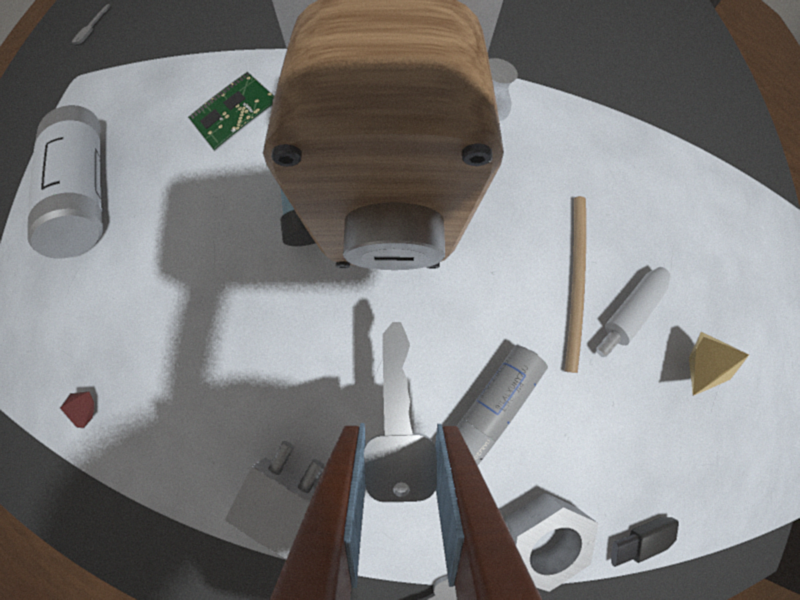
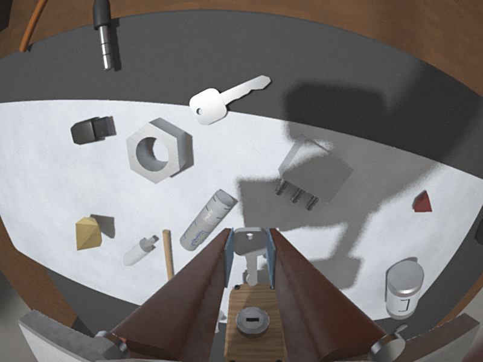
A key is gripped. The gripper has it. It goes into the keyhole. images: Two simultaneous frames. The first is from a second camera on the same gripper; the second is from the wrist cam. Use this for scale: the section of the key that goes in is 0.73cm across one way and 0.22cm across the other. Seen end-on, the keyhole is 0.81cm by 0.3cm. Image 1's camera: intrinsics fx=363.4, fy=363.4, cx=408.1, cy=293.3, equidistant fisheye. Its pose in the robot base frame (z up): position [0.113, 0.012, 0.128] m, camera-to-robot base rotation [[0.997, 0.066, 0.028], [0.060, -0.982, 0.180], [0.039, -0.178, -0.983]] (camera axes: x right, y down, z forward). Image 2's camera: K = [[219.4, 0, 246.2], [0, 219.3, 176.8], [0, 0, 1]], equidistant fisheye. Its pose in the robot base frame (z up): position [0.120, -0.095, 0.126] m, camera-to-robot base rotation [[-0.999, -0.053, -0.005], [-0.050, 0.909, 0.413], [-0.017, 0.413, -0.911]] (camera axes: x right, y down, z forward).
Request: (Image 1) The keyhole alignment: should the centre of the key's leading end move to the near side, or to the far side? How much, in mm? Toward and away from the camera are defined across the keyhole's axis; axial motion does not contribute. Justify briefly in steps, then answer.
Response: Image 1: leading end at (396, 322), keyhole at (394, 258)
Image 2: leading end at (251, 284), keyhole at (252, 319)
Let g be the gap along the axis, d the offset away from image 1's camera, and s the offset to the right in image 1
s ≈ 0.6 mm
In image 1 it looks 16.1 mm out along the axis: 0.96 g + 0.27 d = 16.1
In image 2 it looks 23.5 mm out along the axis: 0.48 g + 0.88 d - 0.01 s = 23.5
Solving: g = 10.9 mm, d = 20.7 mm
Answer: Near side, 20.7 mm
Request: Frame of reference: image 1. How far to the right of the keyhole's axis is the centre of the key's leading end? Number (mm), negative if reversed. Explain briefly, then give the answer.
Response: Leading end at (396, 322), keyhole at (394, 258)
Gap along the axis ≈ 10.9 mm
Pushed straight in, it lands at (396, 280)
Its miss has a component of 2.5 px right
Scale that way ≈ 4.34 px/mm
Offset = 2.5 / 4.34 = 0.6 mm
Answer: 0.6
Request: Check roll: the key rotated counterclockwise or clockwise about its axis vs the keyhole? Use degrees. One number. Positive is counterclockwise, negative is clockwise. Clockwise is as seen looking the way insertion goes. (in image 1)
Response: 0
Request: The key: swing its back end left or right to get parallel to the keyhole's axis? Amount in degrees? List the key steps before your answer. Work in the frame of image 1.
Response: Leading end at (396, 322)
30 mm back along its center line: (399, 439)
If it were straight, that would be at (397, 439)
The difference has a component of 2.6 px right
At about 3.97 px/mm, that's 2.6 / 3.97 = 0.7 mm
Its back end leans asin(0.7 / 30) = 1° that way, so its leading end points left
Answer: Left, 1°
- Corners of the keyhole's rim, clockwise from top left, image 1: (373, 256), (414, 256), (413, 260), (374, 260)
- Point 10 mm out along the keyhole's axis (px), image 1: (394, 307)
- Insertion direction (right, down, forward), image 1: [-0.01, -0.98, 0.18]
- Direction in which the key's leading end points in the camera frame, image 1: [-0.03, -0.98, 0.18]
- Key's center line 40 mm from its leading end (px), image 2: (249, 239)
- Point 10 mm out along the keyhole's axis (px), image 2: (252, 312)
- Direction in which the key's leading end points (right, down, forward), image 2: [0.04, 0.91, 0.41]
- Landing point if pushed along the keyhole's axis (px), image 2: (251, 293)
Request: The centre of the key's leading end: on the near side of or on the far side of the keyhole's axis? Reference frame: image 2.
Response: Far side
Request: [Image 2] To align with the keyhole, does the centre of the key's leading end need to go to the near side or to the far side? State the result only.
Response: Near side
